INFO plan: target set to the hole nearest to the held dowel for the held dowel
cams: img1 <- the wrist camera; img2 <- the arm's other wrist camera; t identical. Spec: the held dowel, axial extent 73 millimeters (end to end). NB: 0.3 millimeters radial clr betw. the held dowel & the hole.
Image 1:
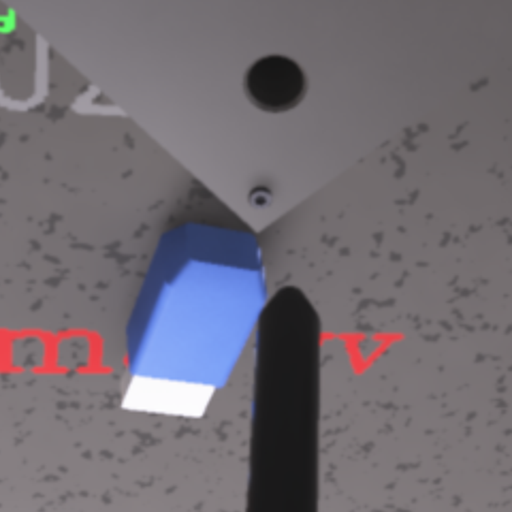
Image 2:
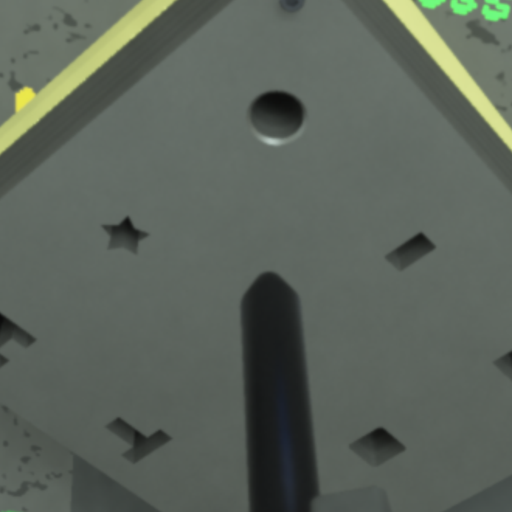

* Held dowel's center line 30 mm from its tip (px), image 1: (283, 466)
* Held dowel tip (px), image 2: (269, 283)
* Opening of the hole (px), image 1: (275, 83)
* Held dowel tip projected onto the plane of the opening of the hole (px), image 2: (271, 103)
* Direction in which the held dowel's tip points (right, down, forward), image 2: [-0.08, -0.71, 0.70]
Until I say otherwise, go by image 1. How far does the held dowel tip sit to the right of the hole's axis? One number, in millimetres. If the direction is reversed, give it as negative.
0.8
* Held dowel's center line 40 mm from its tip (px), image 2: (284, 493)
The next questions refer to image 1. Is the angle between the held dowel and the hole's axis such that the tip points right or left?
Right
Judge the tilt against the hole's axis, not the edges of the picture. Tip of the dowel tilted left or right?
Right
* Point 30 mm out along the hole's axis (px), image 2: (276, 224)
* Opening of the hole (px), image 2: (277, 118)
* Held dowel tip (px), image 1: (289, 297)
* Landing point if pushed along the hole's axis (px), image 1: (281, 99)
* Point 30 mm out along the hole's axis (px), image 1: (280, 200)
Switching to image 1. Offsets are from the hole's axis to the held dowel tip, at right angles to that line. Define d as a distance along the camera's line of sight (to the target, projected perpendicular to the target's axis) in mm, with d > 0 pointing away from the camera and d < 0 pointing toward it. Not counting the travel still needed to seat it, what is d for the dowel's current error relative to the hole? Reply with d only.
2.8
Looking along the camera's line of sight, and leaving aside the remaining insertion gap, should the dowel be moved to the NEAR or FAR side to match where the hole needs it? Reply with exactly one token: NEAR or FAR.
NEAR
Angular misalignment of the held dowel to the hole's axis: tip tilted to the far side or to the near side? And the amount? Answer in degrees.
Near side, 1°
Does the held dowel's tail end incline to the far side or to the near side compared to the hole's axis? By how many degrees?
Far side, 1°
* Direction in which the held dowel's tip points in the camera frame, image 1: [0.02, -0.77, 0.63]
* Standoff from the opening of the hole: 47.5 mm
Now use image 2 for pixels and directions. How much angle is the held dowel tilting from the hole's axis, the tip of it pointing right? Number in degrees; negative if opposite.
-3
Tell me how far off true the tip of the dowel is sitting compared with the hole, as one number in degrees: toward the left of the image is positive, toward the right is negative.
3°
